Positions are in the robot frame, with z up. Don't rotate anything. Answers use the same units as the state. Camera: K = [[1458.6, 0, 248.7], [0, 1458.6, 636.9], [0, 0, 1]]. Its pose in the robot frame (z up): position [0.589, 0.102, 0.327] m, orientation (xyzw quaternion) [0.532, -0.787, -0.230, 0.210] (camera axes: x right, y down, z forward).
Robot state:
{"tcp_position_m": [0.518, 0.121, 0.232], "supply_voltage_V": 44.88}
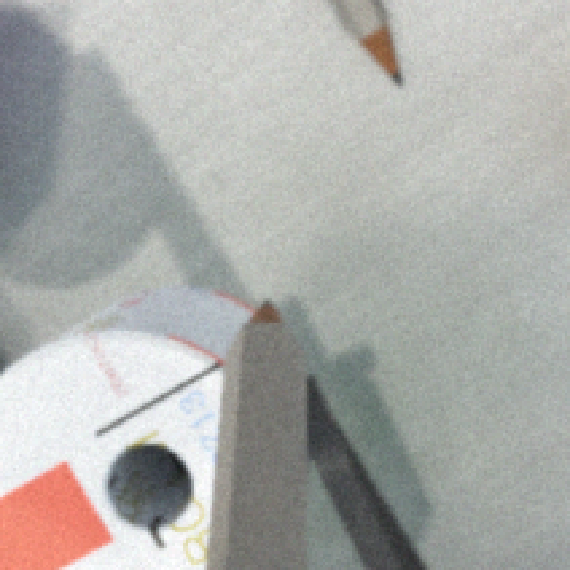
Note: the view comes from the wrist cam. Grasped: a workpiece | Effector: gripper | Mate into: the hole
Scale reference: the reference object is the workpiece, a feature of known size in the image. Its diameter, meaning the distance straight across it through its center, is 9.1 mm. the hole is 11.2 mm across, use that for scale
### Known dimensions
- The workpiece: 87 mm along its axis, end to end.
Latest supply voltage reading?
44.88 V

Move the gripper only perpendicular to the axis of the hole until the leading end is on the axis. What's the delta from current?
[-0.016, 0.022, 0.005]
